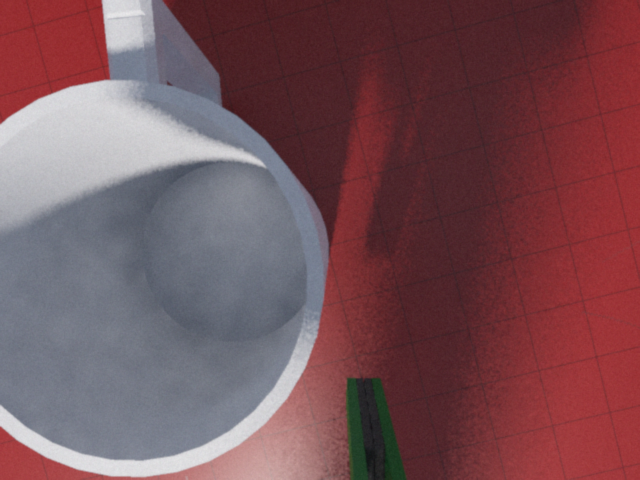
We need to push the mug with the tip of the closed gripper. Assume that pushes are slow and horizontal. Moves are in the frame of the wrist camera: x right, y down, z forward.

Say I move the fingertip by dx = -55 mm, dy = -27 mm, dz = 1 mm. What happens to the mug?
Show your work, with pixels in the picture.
The push goes from (363, 392) to (194, 308).
In the picture, it goes mostly left.
The center of mass is at (203, 243). Projected to the push's height, it's at (194, 244).
The push's line passes below the center of mass.
Pushing left, below the center of mass, turns it clockwise.
Answer: It slides, and turns clockwise by about 20° (seen from above).
